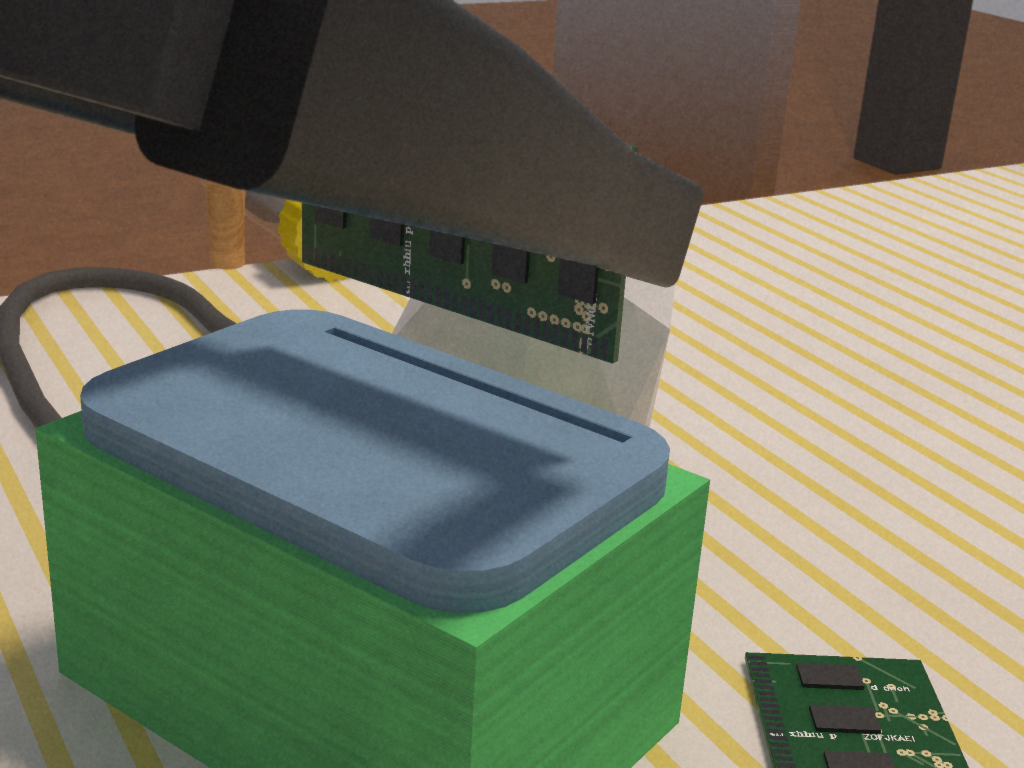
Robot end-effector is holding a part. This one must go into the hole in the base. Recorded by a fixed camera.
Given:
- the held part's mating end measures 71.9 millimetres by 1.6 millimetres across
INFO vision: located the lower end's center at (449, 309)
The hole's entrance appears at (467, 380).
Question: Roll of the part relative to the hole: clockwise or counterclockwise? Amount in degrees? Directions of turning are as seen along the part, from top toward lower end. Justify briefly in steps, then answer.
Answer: Across its lower end, its midline runs from (310, 263) to (608, 360)
Matched to the hole, that would run from (313, 263) to (605, 362)
So it's rolled about 1° counterclockwise
=> counterclockwise, 1°
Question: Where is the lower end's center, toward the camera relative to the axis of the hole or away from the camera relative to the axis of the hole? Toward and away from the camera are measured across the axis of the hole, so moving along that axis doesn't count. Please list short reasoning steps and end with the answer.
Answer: Lower end at (449, 309), hole at (467, 380)
Gap along the axis ≈ 17.3 mm
Pushed straight in, it lands at (445, 394)
Its miss has a component of 14.9 px toward the camera
Scale that way ≈ 2.2 px/mm
Offset = 14.9 / 2.2 = 6.8 mm
=> toward
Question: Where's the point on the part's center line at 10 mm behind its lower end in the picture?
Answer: (451, 257)
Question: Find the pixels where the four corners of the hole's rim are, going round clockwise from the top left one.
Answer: (323, 330), (334, 326), (631, 436), (622, 442)
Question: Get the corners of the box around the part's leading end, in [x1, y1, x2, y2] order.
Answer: [307, 262, 610, 362]
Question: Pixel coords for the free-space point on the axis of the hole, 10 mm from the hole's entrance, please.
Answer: (469, 332)
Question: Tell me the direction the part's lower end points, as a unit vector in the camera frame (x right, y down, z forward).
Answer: [-0.05, 0.91, 0.42]
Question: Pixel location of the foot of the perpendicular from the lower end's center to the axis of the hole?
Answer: (471, 296)
